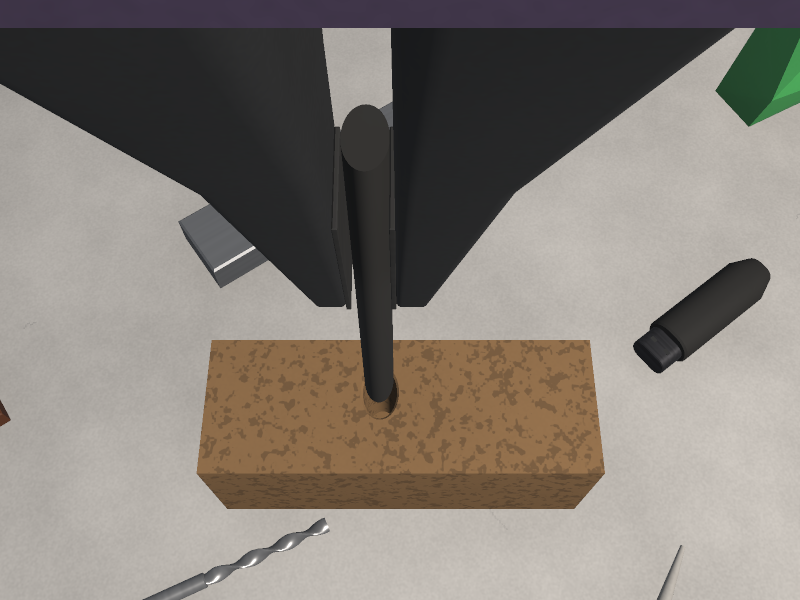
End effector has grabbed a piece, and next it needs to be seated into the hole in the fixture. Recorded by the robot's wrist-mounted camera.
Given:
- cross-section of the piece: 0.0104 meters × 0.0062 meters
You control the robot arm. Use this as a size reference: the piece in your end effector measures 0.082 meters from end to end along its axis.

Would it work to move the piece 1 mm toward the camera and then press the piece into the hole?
Yes. It's already straight, so go ahead.
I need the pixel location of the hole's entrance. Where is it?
x=379, y=392
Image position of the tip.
x=379, y=379
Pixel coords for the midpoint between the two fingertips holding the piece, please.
x=371, y=267
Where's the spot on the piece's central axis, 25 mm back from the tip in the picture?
x=376, y=330
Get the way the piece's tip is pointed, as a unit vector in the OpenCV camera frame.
[0.00, 0.45, 0.89]
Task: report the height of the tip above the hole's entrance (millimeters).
6
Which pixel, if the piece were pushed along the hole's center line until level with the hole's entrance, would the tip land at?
x=379, y=389
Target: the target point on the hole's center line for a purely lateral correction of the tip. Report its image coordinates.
x=379, y=382
